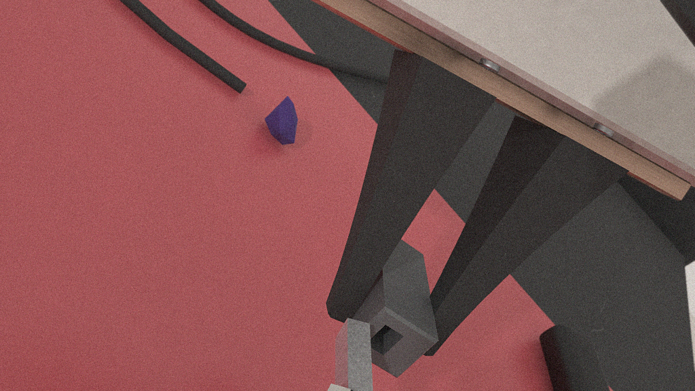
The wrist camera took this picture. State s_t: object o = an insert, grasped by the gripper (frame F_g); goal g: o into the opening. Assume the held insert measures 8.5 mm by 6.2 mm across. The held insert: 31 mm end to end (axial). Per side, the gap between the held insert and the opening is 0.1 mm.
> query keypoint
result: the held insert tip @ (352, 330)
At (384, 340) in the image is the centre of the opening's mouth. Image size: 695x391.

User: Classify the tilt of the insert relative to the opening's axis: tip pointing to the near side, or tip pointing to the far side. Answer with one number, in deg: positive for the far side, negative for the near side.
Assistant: -9

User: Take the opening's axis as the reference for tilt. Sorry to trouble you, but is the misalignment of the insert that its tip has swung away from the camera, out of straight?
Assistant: No

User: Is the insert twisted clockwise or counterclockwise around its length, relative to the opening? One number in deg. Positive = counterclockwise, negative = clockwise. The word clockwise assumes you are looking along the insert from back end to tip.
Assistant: 16

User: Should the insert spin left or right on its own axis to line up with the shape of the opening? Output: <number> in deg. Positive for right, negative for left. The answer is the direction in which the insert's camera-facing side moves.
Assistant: 16

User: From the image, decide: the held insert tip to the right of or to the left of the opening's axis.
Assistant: Left

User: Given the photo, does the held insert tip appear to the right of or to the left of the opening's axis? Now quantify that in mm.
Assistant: 8 mm left

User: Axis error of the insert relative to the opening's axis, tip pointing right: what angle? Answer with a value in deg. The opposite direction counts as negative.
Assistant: -1

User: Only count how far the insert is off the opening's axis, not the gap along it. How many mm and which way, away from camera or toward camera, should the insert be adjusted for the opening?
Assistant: 6 mm away from the camera.

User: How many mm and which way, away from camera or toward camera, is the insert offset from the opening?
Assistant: 6 mm toward the camera.

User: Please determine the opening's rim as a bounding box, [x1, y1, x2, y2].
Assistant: [365, 324, 403, 355]

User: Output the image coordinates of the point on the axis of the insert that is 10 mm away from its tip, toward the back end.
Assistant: (353, 362)

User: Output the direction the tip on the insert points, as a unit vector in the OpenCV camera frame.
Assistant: [-0.02, -0.60, 0.80]

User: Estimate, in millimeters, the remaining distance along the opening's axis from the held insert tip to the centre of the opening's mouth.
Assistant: 3 mm

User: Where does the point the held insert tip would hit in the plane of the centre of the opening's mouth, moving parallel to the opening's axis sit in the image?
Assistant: (352, 323)
